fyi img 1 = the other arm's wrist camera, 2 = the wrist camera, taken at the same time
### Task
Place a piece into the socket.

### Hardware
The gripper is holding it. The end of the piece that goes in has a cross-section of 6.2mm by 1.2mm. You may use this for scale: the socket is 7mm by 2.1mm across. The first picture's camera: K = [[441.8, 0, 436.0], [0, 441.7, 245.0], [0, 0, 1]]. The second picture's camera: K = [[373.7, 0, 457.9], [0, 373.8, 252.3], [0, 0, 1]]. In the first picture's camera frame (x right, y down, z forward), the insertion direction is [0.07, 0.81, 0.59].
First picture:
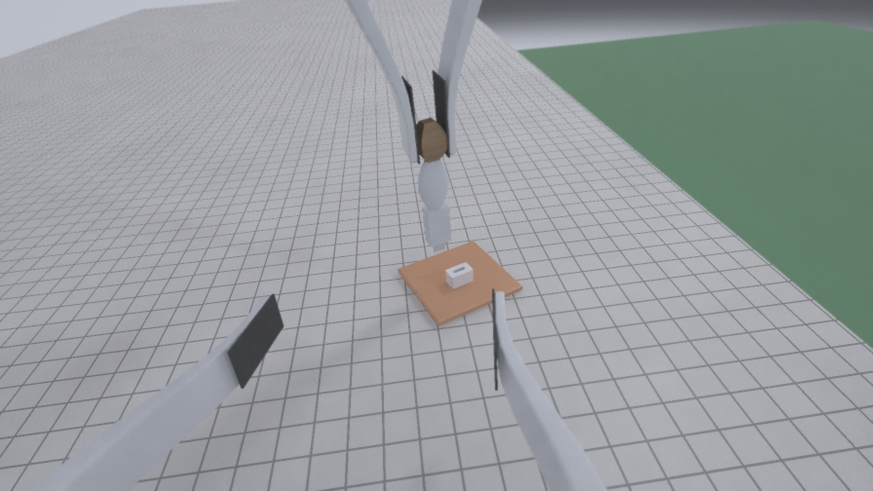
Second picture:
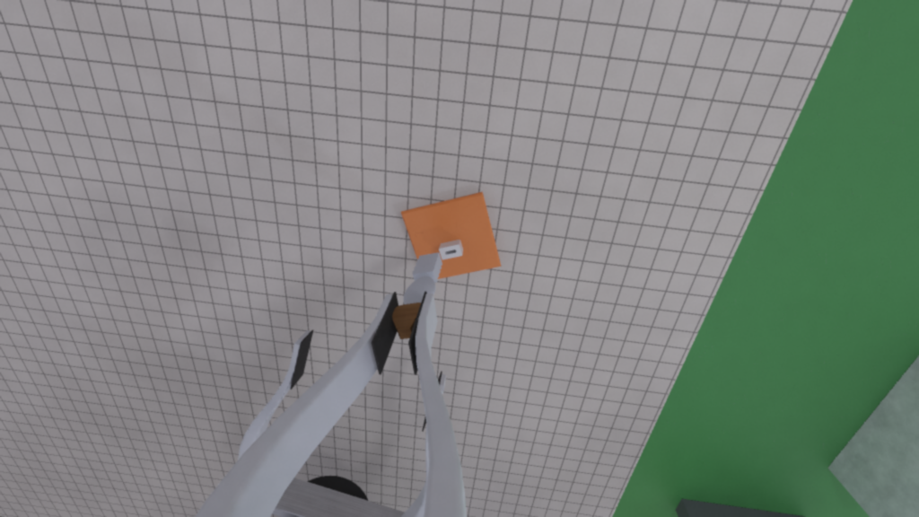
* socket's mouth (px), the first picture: (459,269)
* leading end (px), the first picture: (439,249)
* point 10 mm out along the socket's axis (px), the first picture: (458,254)
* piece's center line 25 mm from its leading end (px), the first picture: (435,207)
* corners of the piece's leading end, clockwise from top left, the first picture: (433,251), (444,247), (445,248), (434,252)
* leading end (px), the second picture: (432,254)
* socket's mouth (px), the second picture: (450,252)
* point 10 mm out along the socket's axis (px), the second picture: (448,259)
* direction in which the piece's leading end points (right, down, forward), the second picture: [0.10, -0.46, 0.88]
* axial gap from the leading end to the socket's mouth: 11.8 mm
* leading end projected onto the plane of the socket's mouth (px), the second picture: (435,245)
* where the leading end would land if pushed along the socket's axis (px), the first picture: (440,268)

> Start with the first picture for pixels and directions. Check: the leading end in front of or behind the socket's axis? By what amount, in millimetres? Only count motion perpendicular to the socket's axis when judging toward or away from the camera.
behind, 2.0 mm

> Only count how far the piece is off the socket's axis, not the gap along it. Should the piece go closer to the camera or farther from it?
Closer

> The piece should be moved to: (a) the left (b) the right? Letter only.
b

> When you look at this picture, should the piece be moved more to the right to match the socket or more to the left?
right

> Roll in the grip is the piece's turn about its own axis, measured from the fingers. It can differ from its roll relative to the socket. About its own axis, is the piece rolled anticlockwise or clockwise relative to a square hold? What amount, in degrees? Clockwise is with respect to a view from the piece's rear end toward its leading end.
anticlockwise, 8°

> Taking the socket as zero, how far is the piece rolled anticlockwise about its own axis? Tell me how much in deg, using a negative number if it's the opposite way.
-3

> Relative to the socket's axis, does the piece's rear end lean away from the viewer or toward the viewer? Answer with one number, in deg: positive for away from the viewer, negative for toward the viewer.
-2

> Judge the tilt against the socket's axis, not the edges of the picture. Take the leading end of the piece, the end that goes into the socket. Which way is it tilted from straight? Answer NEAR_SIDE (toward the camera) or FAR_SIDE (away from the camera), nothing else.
FAR_SIDE
